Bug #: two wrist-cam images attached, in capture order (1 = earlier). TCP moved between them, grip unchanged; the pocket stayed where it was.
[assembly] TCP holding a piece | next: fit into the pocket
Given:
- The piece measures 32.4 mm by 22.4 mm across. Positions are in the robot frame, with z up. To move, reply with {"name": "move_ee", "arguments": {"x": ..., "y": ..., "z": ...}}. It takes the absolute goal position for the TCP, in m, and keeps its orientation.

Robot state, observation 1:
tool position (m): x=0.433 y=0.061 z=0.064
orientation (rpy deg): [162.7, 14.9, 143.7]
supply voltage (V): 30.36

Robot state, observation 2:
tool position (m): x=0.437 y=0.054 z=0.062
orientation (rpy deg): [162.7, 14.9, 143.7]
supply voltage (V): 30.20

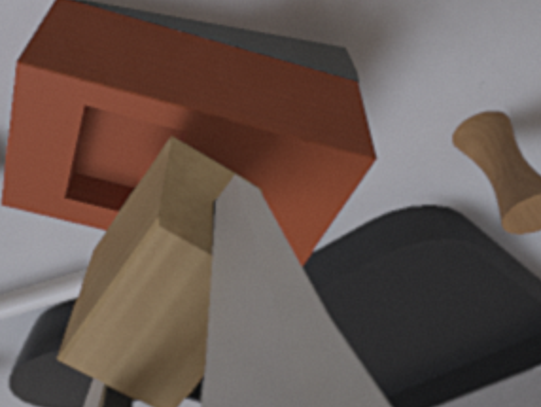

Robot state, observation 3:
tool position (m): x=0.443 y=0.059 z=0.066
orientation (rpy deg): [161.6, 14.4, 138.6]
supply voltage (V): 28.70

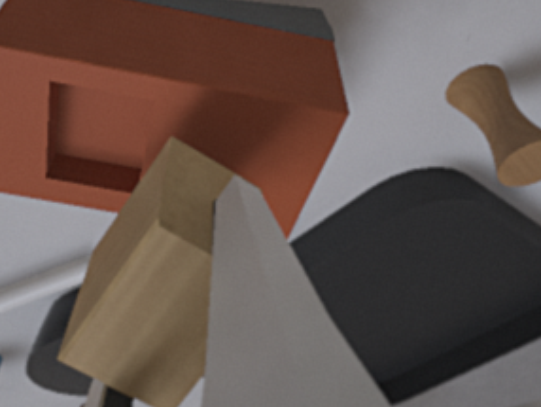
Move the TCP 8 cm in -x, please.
{"name": "move_ee", "arguments": {"x": 0.363, "y": 0.059, "z": 0.066}}

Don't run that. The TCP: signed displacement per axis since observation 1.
x=0.010 y=-0.002 z=0.002
